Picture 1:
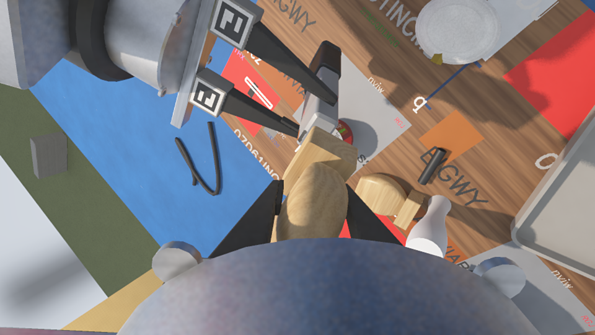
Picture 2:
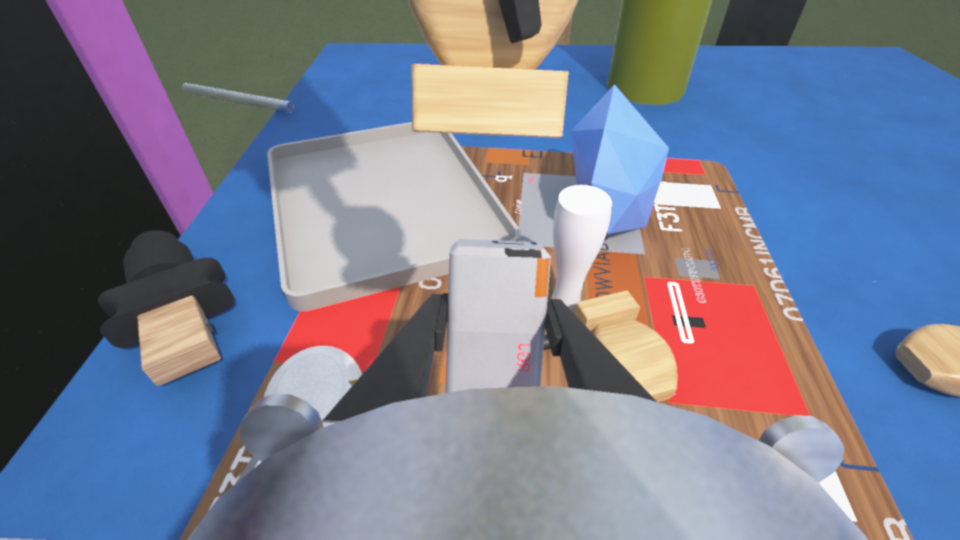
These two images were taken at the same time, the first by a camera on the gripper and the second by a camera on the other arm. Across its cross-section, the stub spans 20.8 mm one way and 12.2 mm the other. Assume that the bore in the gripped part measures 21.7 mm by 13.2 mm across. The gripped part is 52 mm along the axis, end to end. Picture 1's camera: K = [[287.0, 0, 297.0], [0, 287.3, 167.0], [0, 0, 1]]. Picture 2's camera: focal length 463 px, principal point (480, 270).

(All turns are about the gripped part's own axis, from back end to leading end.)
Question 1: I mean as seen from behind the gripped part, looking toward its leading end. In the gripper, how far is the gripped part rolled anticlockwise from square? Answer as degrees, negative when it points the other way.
-23
